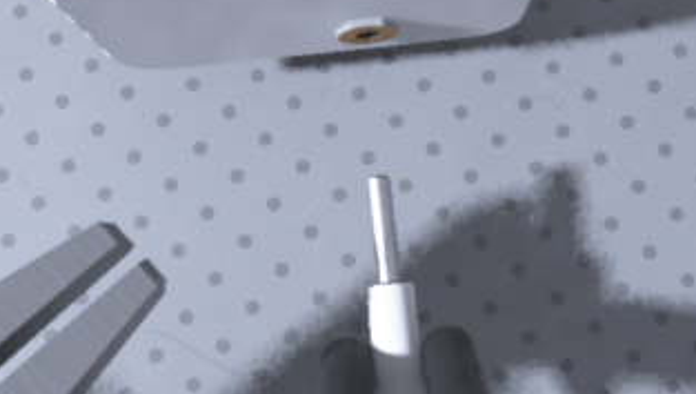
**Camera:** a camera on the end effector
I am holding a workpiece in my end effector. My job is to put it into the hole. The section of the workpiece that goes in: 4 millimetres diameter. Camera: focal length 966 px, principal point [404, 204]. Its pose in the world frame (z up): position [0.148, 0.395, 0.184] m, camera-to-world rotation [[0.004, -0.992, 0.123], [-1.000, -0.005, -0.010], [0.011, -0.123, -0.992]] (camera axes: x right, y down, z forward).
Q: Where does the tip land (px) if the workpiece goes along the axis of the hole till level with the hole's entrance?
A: [362, 39]
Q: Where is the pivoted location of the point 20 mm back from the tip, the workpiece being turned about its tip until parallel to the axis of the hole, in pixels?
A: [391, 297]
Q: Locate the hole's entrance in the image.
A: [367, 35]
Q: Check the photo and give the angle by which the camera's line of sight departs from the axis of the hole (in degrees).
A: 73.0
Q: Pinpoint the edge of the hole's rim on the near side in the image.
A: [367, 31]
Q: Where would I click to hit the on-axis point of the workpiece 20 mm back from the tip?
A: [391, 297]
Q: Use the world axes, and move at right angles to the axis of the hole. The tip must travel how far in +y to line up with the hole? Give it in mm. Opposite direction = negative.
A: -1
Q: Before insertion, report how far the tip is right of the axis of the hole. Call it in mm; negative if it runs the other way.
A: -1
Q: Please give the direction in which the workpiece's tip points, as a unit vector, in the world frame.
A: [0.99, 0.12, 0.00]
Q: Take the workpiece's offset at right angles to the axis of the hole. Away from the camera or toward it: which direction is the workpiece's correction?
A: Toward the camera.
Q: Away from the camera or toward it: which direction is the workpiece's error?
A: Away from the camera.
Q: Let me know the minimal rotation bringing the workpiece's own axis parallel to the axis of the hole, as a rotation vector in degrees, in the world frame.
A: [0, 0, 0]
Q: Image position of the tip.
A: [377, 176]
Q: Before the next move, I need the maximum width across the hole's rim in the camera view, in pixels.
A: 25
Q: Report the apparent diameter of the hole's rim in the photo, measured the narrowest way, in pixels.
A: 8
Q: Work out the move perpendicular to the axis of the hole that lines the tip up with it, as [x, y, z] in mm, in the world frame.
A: [0.1, -0.9, 2.1]
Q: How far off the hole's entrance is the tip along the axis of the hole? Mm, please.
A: 23 mm
